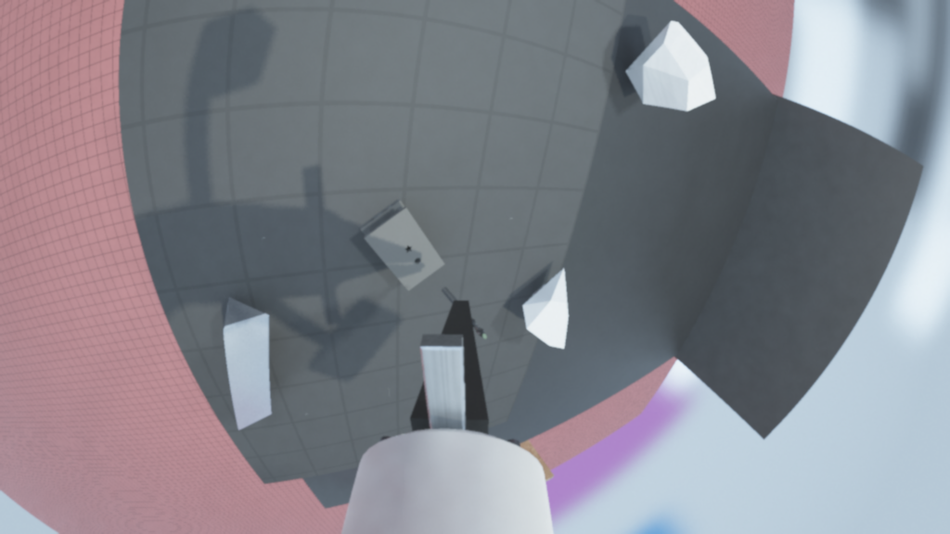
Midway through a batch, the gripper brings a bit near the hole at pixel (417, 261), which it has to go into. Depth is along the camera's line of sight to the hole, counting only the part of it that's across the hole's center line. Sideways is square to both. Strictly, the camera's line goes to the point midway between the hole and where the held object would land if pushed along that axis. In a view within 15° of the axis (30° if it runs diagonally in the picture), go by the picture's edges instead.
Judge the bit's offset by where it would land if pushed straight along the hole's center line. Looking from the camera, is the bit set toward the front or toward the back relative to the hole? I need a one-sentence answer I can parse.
It is set toward the back.

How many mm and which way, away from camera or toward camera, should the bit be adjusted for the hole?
6.4 mm toward the camera.

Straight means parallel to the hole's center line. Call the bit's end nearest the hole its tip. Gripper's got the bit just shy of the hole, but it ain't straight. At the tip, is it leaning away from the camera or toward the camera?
Away

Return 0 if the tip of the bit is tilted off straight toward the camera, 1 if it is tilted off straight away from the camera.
1

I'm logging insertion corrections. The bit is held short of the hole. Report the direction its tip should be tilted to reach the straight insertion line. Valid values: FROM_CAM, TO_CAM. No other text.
TO_CAM

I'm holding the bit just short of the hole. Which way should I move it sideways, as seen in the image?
Left.

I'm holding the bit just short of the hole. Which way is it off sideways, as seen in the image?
Right.
